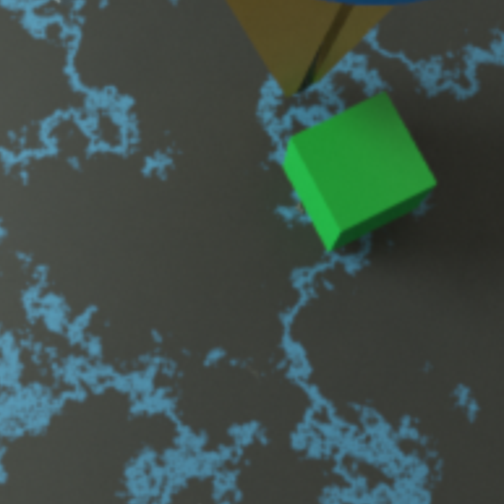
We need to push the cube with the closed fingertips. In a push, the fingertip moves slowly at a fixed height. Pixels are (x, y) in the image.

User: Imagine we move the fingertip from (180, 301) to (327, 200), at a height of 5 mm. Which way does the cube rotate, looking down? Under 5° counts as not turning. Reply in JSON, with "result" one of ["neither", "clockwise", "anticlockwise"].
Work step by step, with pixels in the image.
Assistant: In the image, it goes mostly right.
The center of mass is at (356, 174). Projected to the push's height, it's at (351, 182).
The push's line passes through the center of mass.
Pushing right, through the center of mass, slides it with almost no turn.
Answer: {"result": "neither"}
